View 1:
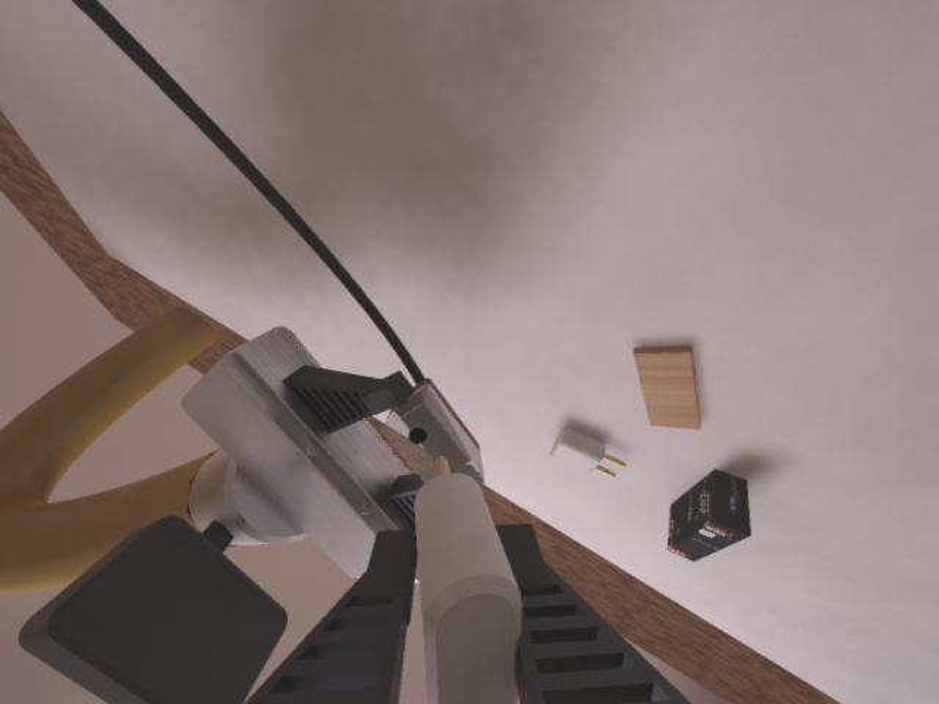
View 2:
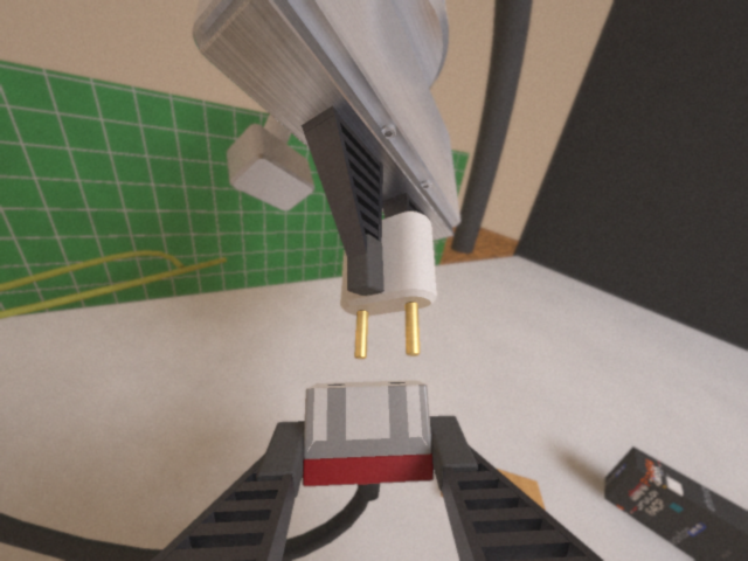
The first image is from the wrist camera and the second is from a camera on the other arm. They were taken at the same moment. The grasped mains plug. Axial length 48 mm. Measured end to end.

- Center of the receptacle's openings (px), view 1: (435, 458)
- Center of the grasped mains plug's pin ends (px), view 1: (440, 490)
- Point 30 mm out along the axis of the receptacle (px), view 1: (430, 530)
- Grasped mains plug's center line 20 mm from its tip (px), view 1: (450, 541)
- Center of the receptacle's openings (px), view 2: (366, 383)
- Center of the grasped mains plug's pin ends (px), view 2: (385, 357)
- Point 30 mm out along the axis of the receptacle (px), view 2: (365, 291)
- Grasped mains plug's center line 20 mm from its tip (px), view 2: (385, 297)
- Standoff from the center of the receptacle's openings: 7.9 mm
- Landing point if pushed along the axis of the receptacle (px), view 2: (386, 383)
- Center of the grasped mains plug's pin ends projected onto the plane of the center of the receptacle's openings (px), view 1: (441, 474)
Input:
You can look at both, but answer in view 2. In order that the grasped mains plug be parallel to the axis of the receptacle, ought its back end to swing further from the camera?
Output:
No
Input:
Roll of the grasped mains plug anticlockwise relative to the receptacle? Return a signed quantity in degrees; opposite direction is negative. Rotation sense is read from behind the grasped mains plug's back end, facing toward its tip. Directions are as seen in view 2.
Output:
-33
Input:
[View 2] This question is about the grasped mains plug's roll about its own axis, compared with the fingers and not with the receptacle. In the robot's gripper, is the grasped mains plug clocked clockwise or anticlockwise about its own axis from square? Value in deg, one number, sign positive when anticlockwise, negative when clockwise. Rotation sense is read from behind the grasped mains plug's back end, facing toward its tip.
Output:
0
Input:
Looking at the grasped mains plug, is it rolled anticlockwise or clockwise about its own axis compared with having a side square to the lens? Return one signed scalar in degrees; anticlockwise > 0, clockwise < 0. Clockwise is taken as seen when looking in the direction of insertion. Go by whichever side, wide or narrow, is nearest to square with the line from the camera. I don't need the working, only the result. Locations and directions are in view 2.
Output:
-29
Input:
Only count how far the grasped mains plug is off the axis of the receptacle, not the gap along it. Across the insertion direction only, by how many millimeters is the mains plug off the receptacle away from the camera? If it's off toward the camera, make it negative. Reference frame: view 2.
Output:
-1.7 mm
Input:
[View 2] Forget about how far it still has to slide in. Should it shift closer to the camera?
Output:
No
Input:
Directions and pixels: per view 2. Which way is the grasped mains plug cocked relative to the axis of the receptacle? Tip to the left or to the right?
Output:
Left
